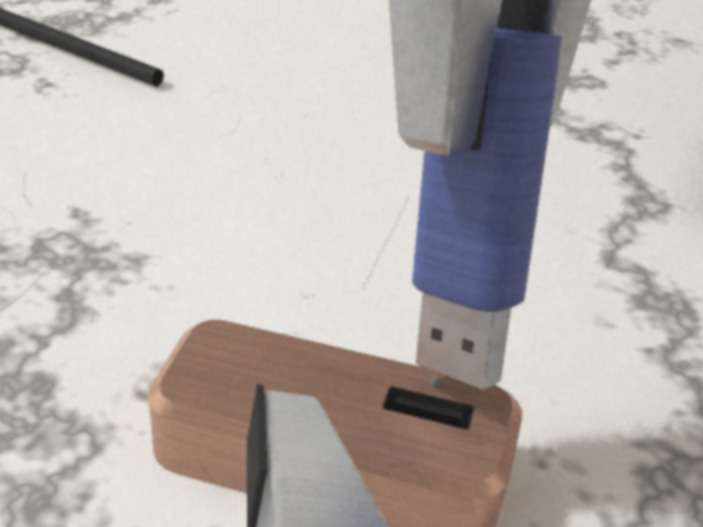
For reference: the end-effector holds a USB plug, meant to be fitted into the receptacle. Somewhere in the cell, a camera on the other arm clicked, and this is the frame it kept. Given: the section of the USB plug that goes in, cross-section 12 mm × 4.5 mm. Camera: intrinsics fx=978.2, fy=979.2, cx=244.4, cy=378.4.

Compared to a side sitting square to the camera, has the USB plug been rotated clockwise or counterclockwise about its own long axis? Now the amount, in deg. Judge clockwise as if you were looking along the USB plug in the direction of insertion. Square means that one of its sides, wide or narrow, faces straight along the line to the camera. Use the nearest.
34° clockwise
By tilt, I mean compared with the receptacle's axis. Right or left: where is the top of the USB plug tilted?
left
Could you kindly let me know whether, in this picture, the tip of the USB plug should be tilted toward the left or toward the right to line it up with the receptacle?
The tip should be tilted toward the left.
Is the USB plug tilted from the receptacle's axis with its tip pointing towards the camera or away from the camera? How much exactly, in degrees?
18° towards
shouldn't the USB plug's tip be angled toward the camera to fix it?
no
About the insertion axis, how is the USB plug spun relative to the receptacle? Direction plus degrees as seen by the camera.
CW 28°
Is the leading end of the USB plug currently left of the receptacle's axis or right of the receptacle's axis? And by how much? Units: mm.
3 mm right
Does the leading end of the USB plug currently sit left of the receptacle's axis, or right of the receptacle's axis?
right
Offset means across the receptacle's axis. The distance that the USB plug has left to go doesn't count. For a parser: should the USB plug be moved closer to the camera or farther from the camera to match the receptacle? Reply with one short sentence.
It should be moved closer to the camera.
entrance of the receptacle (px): (428,407)
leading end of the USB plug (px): (457,373)
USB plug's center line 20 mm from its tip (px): (473,237)
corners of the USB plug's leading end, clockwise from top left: (414,364), (433,356), (502,382), (483,391)
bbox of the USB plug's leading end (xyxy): [414, 356, 502, 391]
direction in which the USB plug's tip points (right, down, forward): [-0.02, 0.91, 0.42]
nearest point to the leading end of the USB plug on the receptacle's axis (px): (432,384)
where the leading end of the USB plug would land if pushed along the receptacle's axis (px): (452,396)
